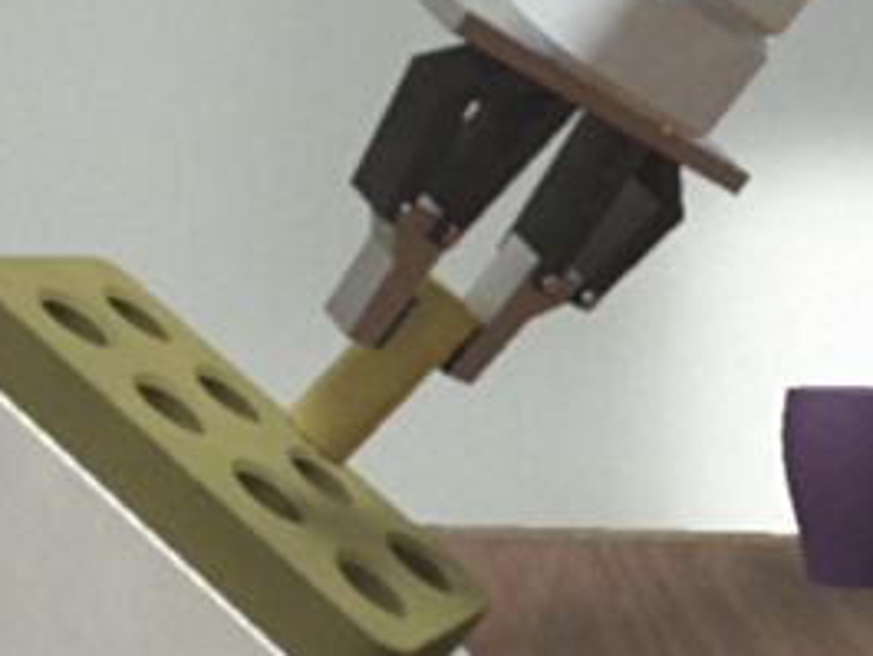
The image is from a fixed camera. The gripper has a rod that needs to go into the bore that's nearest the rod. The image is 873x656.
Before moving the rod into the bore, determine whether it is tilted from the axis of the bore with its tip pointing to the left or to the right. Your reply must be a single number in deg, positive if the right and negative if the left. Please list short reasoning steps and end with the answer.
Tip at (311, 441)
30 mm back along its center line: (403, 345)
If it were straight, that would be at (387, 337)
The difference has a component of 17.0 px to the right
At about 4.49 px/mm, that's 17.0 / 4.49 = 3.8 mm
Its back end leans asin(3.8 / 30) = 7° that way, so its tip points to the left
=> -7

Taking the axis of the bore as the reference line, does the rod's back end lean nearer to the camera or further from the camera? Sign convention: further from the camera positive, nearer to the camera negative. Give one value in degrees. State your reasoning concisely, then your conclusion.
If it were straight, the rod would be seen about 72° from end-on
It's seen about 84° from end-on
Its back end leans 84 - 72 = 12° further from the camera, so its tip points nearer to the camera
=> 12

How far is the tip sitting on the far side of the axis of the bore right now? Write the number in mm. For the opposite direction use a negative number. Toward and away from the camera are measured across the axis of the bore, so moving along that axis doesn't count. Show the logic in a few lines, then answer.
Tip at (311, 441), bore at (273, 491)
Gap along the axis ≈ 16.9 mm
Pushed straight in, it lands at (269, 498)
Its miss has a component of 7.5 px nearer to the camera
Scale that way ≈ 1.51 px/mm
Offset = 7.5 / 1.51 = 5.0 mm
=> -5.0

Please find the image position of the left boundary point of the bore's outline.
(239, 466)

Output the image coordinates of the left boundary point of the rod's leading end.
(286, 417)

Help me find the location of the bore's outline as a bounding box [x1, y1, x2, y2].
[238, 464, 308, 519]

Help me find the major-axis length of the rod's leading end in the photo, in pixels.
69

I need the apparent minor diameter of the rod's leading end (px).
8

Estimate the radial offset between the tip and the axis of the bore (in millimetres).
5.0
